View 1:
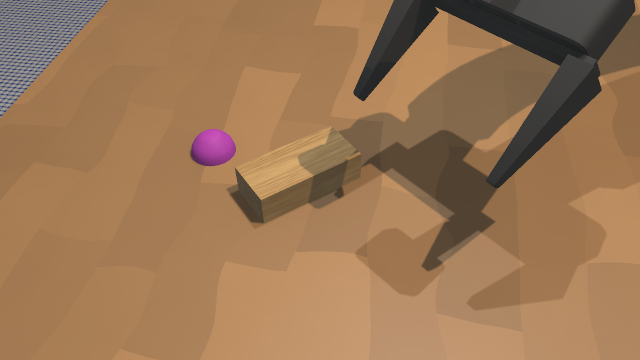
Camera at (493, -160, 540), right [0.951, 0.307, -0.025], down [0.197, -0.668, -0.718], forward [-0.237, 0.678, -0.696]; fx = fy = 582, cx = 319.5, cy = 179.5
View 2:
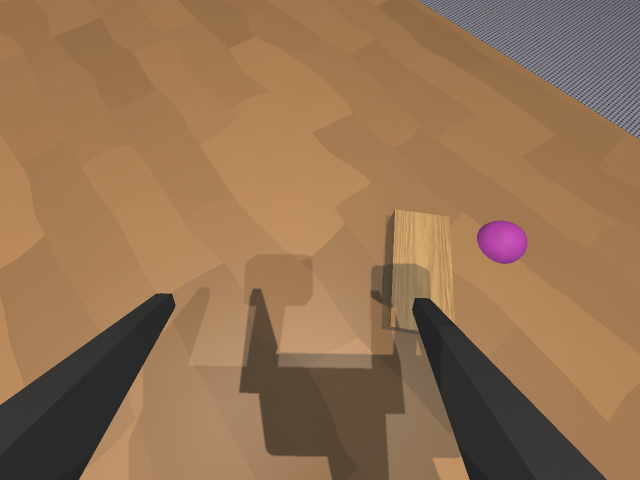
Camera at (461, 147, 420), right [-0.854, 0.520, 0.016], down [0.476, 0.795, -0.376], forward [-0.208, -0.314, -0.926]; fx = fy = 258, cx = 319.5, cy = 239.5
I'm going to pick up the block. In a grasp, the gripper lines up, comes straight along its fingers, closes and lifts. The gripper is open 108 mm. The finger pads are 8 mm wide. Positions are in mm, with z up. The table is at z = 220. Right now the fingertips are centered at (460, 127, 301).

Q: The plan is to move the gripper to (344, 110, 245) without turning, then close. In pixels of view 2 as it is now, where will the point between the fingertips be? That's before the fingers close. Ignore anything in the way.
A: (420, 214)

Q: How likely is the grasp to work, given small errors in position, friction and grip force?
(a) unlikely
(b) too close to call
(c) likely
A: b
